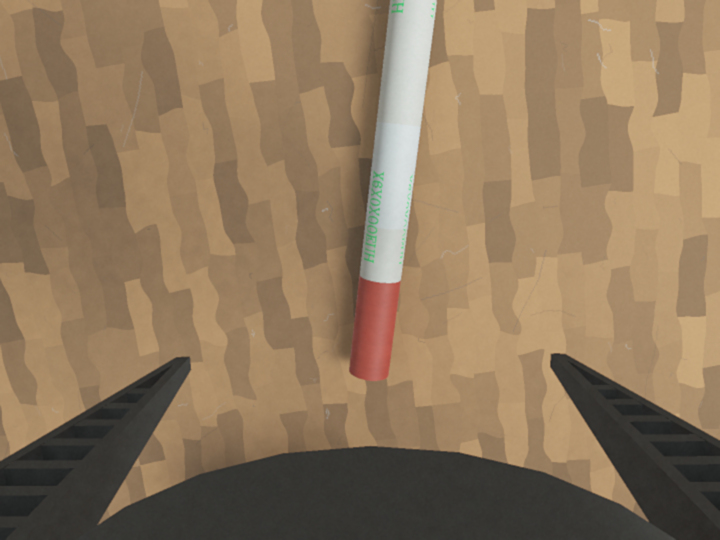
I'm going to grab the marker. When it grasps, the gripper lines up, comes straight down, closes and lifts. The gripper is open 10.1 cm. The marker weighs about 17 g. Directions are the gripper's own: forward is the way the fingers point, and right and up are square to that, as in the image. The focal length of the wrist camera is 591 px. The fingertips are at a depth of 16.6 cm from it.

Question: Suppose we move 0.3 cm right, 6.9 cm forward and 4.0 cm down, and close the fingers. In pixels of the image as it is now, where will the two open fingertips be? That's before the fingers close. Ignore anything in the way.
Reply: [253, 388] and [500, 386]

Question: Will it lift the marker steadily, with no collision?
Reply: No

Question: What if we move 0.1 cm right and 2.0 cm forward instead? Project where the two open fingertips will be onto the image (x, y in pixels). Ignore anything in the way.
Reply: [212, 337] and [534, 334]

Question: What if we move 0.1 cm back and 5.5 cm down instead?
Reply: [205, 533] and [539, 531]

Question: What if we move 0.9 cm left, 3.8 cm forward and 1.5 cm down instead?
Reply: [199, 359] and [487, 356]

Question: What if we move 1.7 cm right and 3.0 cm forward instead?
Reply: [268, 326] and [575, 323]

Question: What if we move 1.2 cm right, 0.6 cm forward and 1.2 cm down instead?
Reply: [240, 391] and [582, 388]

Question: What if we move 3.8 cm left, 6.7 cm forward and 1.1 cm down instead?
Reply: [145, 322] and [400, 320]
